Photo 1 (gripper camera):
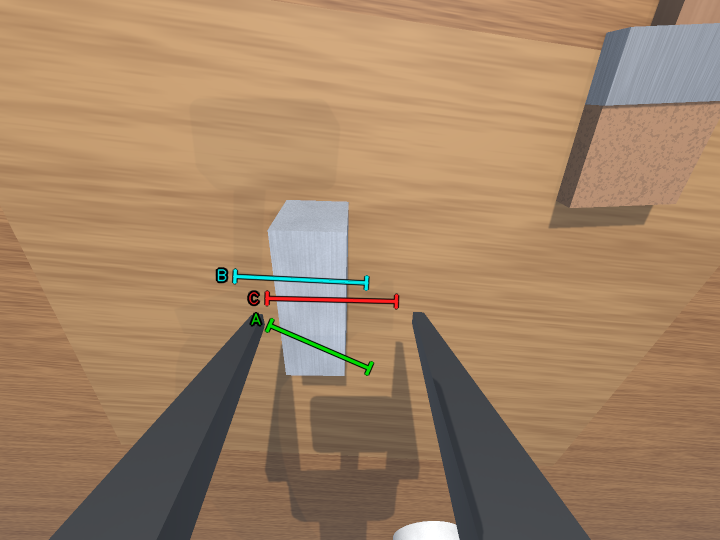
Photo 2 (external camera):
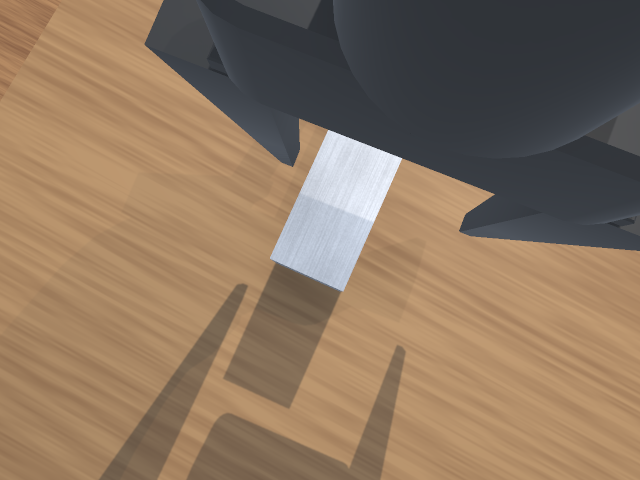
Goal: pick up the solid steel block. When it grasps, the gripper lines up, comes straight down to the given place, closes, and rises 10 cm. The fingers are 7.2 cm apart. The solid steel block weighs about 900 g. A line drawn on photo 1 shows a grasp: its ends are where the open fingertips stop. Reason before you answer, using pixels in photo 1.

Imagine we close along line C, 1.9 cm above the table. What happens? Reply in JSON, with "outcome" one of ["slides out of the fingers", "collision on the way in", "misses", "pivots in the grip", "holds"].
Open fingertips: (267, 298) and (396, 301)
Way in: clear.
The fingers overlap it by 2.1 cm from their tips.
Width at the pads: 3.2 cm
Once gripped, the pads press on it head-on.
Weight: about 900 g
Center of mass: (316, 290), 0.7 cm horizontally from the middle of where it's gripped
The pads can hold that.
Answer: {"outcome": "holds"}
